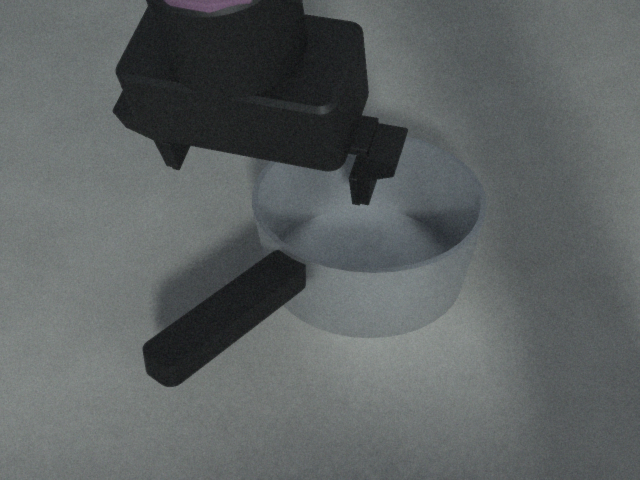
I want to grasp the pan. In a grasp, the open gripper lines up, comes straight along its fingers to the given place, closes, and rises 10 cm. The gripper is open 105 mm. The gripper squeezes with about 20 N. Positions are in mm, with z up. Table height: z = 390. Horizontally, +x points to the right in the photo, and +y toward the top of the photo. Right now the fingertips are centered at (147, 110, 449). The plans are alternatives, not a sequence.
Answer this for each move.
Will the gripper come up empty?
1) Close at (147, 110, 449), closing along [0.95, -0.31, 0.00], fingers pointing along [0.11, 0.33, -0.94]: Yes
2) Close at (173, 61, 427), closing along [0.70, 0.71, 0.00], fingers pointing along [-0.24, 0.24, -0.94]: Yes
